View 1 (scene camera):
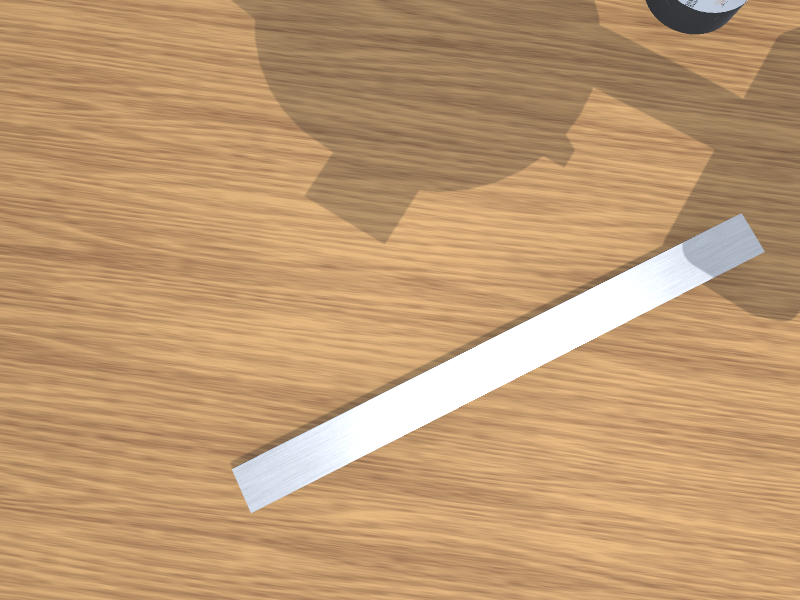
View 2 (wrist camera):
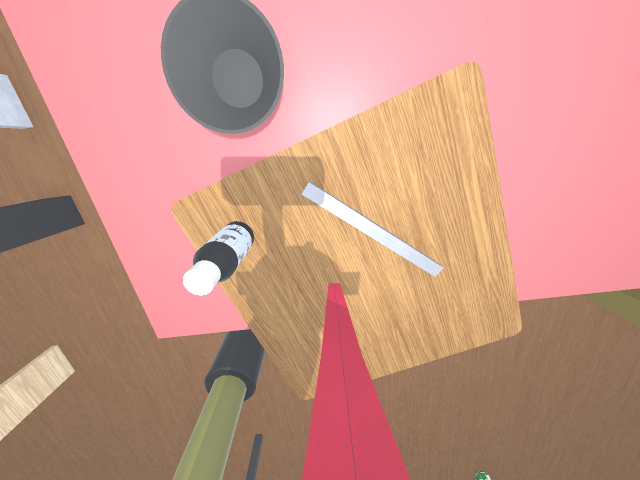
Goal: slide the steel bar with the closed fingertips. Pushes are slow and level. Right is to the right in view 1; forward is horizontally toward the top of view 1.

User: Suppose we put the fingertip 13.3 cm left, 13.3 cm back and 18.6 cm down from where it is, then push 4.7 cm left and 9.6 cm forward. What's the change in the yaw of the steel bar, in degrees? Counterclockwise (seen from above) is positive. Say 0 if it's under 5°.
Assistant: -25
